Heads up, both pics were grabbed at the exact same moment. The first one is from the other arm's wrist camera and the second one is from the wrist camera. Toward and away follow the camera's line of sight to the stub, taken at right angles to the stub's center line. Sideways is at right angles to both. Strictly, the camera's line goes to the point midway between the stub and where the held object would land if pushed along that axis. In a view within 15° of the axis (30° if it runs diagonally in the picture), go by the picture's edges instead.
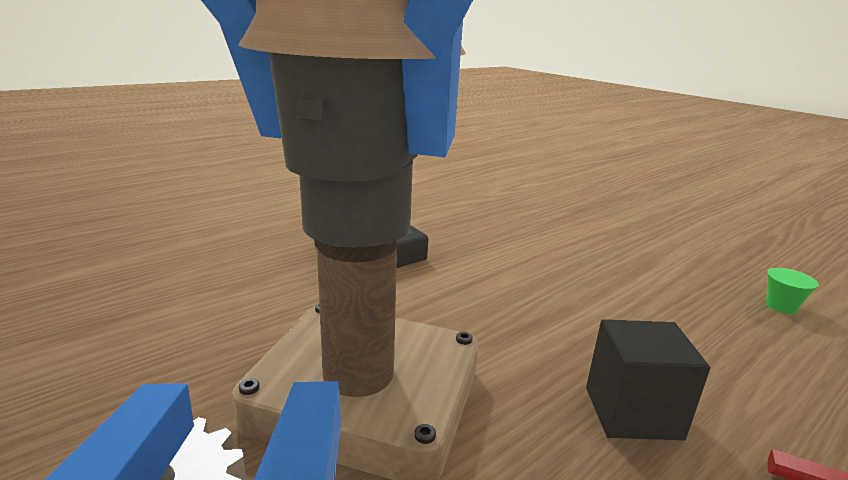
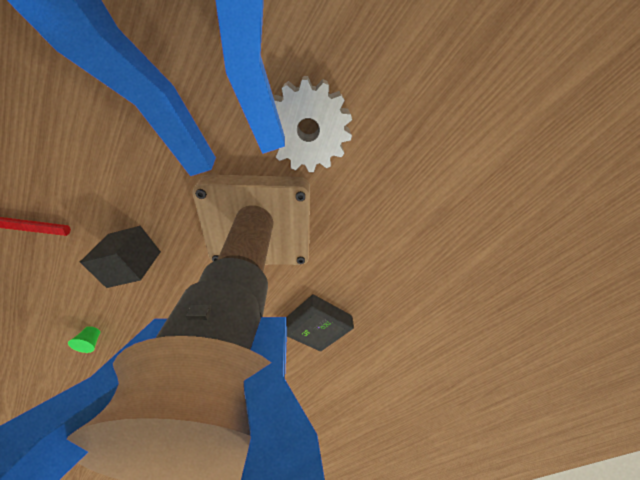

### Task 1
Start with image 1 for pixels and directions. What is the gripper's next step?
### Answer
It's lined up and straight, so slide it straight on.
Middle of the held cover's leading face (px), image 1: (357, 225)
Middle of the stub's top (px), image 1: (357, 244)
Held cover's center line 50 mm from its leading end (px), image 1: (355, 38)
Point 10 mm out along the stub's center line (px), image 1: (357, 212)
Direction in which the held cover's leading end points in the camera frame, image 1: [-0.05, 0.91, 0.42]
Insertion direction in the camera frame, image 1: [-0.05, 0.91, 0.42]
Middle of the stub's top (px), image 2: (238, 273)
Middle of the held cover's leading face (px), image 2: (235, 282)
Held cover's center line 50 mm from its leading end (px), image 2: (201, 392)
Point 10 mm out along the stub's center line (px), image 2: (233, 288)
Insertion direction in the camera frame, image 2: [-0.02, -0.59, 0.80]
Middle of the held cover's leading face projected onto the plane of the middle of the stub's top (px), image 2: (238, 273)
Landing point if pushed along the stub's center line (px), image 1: (357, 244)
